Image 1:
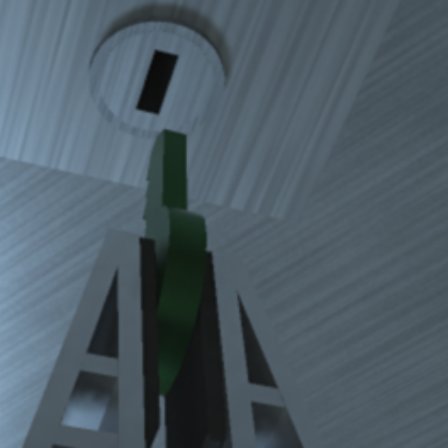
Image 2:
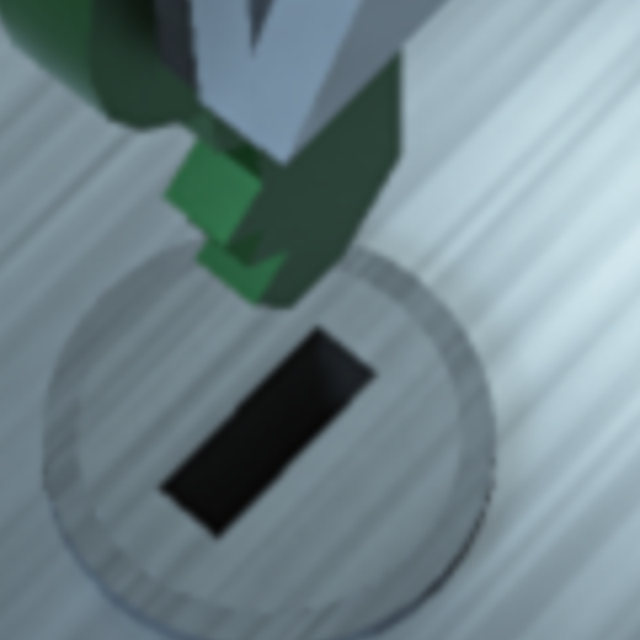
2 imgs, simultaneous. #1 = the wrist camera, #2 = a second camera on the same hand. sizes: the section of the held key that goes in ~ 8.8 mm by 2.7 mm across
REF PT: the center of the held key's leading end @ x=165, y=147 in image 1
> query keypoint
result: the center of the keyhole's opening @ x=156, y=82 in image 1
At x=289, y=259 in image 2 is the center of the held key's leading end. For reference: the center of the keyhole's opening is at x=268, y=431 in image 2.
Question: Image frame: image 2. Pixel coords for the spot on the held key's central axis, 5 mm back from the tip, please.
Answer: x=284, y=192
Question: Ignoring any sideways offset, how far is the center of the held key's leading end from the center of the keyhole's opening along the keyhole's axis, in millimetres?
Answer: 15.2 mm
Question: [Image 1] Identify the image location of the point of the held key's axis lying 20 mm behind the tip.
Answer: x=162, y=254
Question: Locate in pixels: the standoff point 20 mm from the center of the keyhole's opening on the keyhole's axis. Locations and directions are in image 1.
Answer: x=160, y=173
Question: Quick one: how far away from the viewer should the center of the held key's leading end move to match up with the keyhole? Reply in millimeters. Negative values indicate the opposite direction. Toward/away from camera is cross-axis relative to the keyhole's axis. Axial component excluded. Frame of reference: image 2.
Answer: 0.0
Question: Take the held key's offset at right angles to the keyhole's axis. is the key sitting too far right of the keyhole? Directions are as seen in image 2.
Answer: yes
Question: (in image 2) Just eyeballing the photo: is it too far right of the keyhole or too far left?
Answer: It's too far right.
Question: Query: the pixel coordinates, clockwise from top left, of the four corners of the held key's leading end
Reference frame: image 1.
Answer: x=156, y=135, x=179, y=141, x=172, y=159, x=150, y=153
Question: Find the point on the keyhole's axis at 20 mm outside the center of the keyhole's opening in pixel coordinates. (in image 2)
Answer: x=266, y=199
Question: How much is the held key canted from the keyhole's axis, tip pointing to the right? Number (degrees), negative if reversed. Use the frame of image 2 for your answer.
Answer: +2
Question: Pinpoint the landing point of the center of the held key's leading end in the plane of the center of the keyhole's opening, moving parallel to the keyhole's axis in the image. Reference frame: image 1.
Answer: x=162, y=80
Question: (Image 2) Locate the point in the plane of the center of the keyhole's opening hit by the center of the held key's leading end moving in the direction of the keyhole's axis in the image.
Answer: x=288, y=430
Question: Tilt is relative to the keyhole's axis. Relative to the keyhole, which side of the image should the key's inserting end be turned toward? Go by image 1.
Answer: Left
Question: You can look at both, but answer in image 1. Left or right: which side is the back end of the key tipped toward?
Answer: Left
